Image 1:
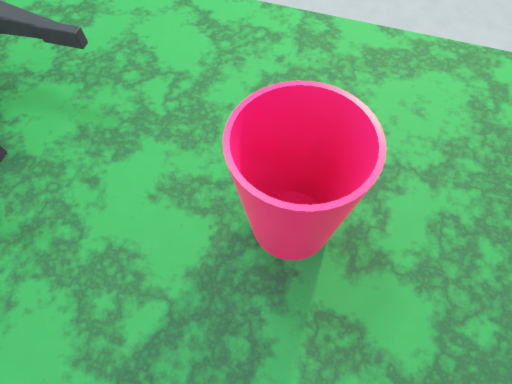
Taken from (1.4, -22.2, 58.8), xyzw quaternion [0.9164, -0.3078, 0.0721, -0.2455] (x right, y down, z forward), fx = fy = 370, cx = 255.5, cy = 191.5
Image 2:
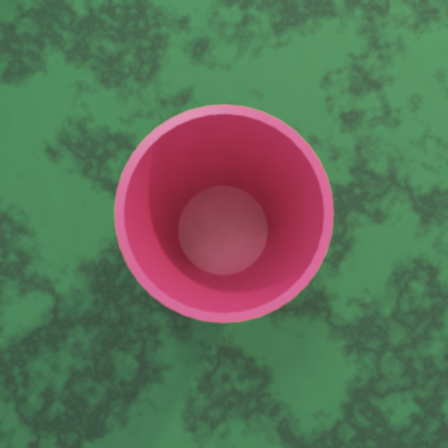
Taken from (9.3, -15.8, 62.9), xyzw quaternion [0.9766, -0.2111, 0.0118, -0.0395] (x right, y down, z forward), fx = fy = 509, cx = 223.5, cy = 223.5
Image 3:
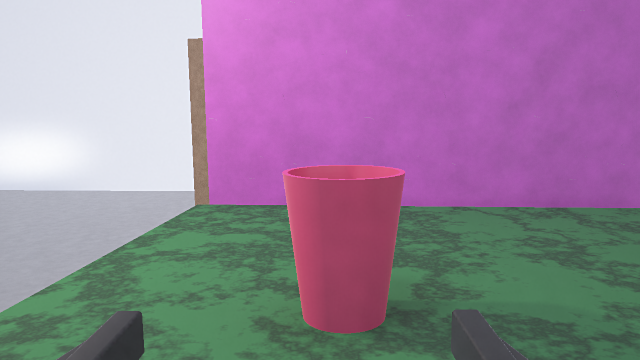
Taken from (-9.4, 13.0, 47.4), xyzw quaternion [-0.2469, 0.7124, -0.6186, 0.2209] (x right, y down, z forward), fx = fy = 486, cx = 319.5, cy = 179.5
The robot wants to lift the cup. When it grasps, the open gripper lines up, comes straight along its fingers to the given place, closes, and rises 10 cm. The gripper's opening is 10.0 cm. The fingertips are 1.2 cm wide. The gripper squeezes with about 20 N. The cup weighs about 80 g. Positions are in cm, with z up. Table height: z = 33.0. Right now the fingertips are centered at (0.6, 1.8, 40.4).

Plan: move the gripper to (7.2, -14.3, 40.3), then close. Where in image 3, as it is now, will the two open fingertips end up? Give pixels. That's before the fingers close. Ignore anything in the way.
(307, 221) and (458, 220)

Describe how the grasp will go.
A finger hits the cup on the way in.

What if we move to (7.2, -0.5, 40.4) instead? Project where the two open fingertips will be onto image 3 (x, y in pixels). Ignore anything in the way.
(108, 274) and (332, 273)

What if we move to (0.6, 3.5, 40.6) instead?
(93, 346) and (427, 345)

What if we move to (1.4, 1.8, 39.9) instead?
(132, 340) and (430, 339)

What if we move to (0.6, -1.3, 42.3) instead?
(216, 254) and (487, 252)

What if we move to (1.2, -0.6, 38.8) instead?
(196, 345) and (462, 344)

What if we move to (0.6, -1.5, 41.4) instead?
(222, 275) and (488, 274)

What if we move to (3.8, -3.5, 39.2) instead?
(212, 297) and (432, 296)
